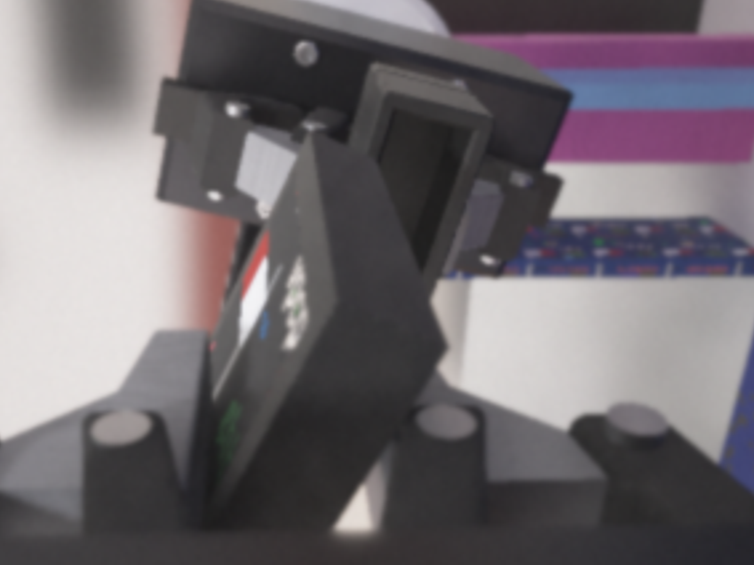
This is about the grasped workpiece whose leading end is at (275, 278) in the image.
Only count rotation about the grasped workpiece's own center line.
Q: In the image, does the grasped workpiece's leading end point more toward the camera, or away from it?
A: Away
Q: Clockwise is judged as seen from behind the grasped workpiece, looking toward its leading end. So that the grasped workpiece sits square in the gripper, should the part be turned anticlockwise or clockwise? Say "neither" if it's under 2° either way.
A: Anticlockwise
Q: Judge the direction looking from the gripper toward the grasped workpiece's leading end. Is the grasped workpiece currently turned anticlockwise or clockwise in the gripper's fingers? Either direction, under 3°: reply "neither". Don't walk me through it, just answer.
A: Clockwise
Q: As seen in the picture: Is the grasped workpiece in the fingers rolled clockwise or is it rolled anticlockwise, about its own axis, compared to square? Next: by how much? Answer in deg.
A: 26° clockwise
